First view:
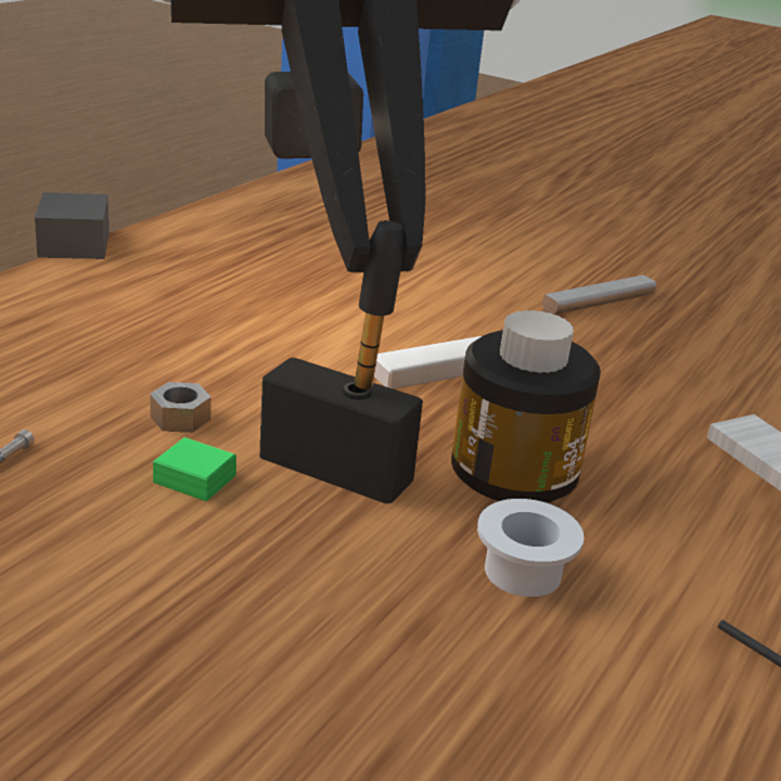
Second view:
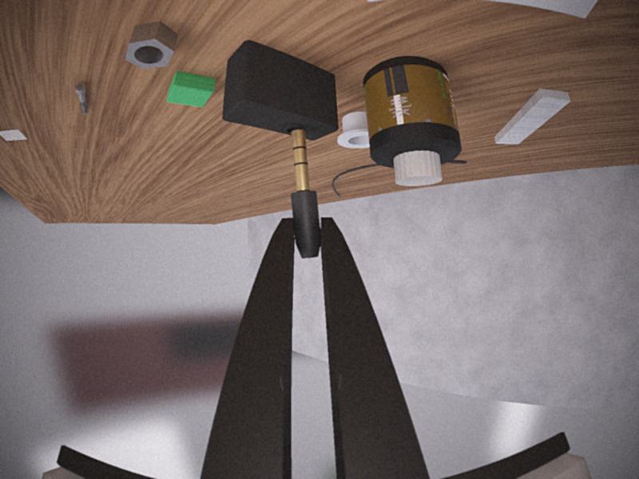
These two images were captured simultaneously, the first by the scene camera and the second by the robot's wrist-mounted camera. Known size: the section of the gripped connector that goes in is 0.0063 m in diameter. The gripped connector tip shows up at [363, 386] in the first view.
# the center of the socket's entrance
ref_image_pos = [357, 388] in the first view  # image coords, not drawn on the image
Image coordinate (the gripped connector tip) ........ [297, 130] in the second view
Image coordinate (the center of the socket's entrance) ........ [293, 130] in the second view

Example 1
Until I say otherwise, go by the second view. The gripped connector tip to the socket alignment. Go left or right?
left

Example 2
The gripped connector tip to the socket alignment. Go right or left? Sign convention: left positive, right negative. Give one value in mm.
2

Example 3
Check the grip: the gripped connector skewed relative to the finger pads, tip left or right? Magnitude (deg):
left, 5°

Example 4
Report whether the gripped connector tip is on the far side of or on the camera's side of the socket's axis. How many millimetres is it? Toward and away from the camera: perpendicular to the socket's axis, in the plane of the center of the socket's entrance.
camera's side, 1 mm

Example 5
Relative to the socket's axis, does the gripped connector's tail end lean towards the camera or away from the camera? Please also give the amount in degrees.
away, 2°

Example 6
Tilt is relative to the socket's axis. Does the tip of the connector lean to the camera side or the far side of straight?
It leans to the camera side, by 2°.

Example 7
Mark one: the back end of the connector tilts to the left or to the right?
right

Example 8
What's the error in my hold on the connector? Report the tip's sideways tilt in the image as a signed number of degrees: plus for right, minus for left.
-3°
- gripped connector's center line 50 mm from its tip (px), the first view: [385, 251]
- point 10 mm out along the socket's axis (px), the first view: [359, 362]
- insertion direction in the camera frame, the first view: [-0.09, 0.87, 0.48]
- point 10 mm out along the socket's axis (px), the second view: [293, 150]
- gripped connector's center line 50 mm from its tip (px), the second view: [307, 237]
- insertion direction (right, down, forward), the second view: [-0.04, -1.00, 0.02]
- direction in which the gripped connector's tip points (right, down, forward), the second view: [-0.10, -0.99, -0.02]
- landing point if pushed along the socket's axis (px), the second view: [297, 129]
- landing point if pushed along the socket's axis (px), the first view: [362, 387]
